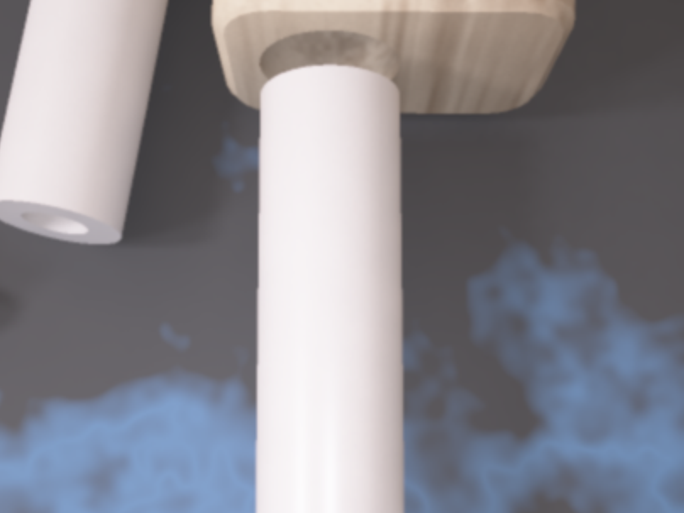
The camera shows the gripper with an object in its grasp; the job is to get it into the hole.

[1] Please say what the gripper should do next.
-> It's lined up and straight, so slide it straight in.
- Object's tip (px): (330, 97)
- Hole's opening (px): (329, 65)
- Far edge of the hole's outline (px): (329, 96)
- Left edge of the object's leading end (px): (260, 97)
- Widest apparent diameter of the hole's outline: 140 px
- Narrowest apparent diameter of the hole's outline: 66 px
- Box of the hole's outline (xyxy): [259, 30, 399, 96]
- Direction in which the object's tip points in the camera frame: [0.00, -0.99, 0.14]
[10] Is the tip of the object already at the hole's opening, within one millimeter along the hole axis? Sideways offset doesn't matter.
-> No
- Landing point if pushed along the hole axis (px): (330, 65)
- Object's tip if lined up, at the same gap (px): (329, 97)
